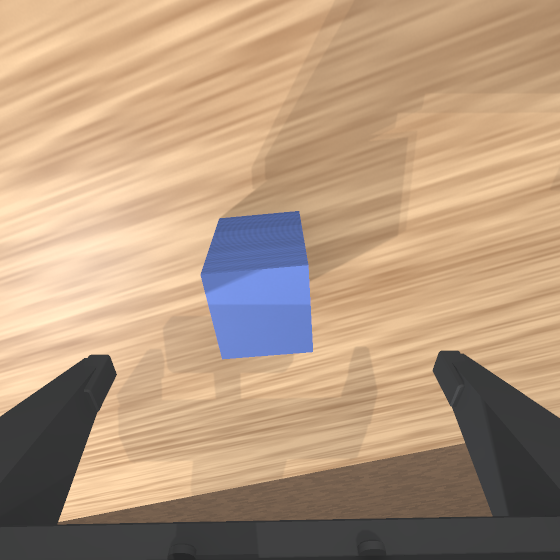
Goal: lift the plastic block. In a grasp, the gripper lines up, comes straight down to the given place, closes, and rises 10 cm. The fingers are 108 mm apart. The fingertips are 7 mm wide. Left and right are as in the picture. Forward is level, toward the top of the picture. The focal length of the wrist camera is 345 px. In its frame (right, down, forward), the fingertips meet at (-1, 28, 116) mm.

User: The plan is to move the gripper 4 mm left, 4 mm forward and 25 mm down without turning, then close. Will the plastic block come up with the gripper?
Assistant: Yes
